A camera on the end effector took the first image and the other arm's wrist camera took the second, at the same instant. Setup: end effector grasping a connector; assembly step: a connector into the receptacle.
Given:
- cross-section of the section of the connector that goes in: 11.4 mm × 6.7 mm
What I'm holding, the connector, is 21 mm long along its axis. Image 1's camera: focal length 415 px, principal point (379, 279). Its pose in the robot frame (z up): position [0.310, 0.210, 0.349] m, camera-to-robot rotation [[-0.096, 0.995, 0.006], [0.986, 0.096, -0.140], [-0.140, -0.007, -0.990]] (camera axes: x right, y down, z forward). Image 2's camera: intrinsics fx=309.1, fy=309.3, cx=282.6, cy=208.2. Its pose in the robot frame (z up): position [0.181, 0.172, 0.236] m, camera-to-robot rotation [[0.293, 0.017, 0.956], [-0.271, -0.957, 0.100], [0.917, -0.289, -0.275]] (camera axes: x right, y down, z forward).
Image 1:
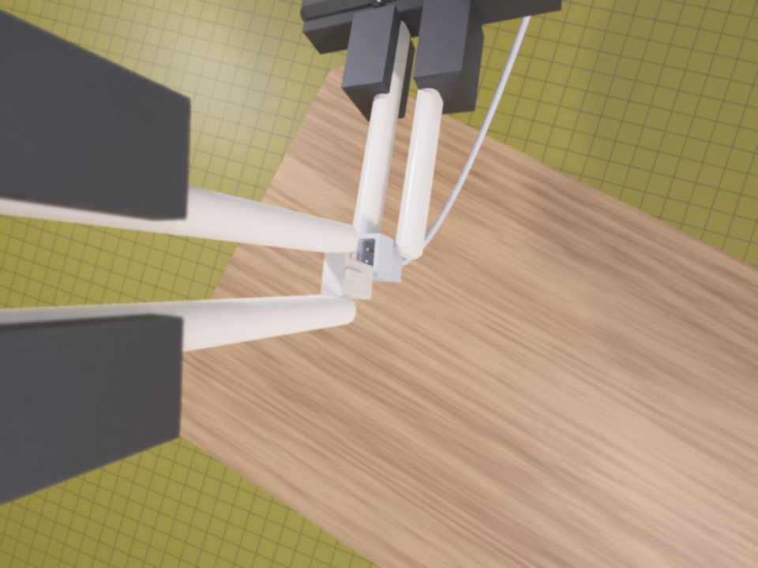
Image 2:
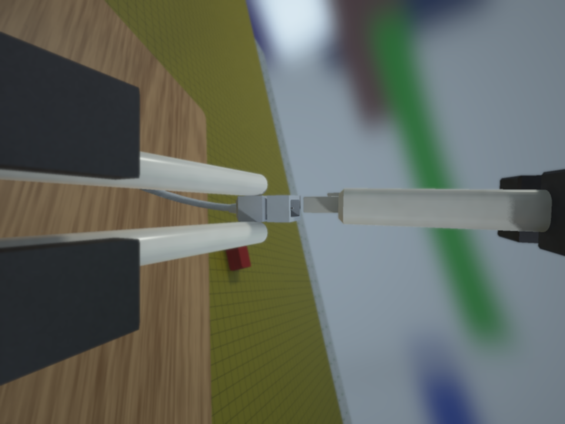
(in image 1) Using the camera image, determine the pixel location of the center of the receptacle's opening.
(365, 254)

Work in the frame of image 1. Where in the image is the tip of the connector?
(363, 282)

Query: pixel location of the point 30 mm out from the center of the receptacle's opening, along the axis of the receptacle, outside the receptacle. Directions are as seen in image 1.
(318, 239)

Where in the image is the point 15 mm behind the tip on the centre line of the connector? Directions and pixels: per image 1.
(342, 276)

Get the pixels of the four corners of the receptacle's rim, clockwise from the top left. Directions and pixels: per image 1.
(357, 238), (375, 238), (372, 271), (355, 270)

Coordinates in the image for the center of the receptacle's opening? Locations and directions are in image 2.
(295, 208)

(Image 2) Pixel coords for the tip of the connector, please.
(307, 204)

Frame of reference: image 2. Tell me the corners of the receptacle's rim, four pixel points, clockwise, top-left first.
(290, 199), (299, 199), (299, 216), (290, 217)

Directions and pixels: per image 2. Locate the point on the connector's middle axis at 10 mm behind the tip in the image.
(330, 204)

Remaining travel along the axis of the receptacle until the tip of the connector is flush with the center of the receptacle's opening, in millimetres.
2.3 mm

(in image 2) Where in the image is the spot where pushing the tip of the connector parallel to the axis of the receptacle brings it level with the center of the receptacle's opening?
(302, 204)

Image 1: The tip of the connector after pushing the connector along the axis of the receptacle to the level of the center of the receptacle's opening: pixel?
(366, 283)

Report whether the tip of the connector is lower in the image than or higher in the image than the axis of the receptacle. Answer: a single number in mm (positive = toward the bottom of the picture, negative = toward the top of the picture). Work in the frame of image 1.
9.5

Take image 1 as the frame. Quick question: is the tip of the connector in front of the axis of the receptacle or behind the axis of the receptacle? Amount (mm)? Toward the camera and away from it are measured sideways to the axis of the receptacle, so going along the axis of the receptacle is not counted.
In front, 3.3 mm

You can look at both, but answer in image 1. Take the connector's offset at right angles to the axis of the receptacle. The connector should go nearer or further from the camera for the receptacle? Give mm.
Further, 3.3 mm.

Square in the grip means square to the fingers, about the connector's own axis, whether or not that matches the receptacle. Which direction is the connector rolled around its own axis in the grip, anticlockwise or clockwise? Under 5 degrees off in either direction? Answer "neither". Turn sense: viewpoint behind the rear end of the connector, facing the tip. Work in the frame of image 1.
neither

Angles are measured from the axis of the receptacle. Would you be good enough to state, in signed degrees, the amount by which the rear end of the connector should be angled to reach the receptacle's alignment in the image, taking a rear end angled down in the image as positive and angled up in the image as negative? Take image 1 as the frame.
+2.4°

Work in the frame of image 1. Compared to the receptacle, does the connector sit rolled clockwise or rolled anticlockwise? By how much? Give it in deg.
Anticlockwise, 0.6 degrees

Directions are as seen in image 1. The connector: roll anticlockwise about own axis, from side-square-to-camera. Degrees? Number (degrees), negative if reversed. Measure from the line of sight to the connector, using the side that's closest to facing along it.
12.3

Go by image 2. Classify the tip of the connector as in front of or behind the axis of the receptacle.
Behind
